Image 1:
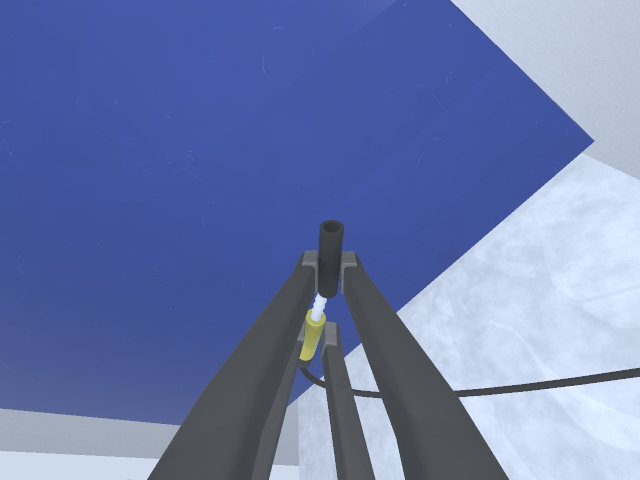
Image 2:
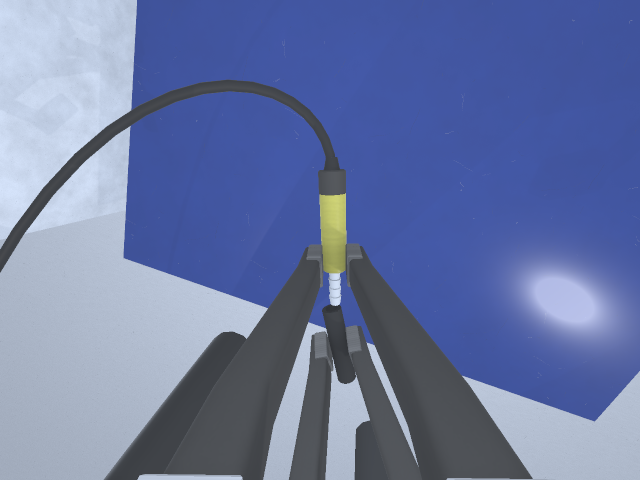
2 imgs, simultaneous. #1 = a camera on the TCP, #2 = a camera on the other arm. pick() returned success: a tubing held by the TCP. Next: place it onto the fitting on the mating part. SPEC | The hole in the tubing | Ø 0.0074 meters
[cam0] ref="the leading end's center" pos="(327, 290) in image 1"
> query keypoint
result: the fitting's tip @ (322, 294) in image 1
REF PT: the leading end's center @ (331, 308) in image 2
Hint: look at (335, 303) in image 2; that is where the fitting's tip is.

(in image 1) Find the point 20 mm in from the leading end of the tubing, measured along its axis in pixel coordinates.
(329, 267)
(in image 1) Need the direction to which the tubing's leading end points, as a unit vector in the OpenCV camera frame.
[-0.02, 0.74, 0.67]
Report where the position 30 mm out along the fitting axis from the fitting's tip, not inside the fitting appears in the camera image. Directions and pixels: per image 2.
(336, 346)
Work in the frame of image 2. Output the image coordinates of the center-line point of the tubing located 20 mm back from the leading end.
(338, 338)
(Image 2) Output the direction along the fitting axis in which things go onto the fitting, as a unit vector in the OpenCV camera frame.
[-0.04, -0.95, -0.30]
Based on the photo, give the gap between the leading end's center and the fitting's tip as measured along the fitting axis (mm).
3.4
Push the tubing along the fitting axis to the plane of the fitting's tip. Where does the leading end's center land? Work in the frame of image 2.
(331, 303)
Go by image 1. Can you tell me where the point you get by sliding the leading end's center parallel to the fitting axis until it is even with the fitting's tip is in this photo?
(326, 294)
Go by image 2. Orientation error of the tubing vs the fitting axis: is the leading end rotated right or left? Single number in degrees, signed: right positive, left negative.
-10
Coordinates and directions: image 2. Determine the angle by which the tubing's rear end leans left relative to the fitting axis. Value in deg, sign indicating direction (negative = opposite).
-10
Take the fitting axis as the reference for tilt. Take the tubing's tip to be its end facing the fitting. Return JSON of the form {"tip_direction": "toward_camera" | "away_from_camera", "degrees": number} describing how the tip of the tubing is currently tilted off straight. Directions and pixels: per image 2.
{"tip_direction": "away_from_camera", "degrees": 5}
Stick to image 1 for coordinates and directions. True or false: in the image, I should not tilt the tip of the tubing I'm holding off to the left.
False
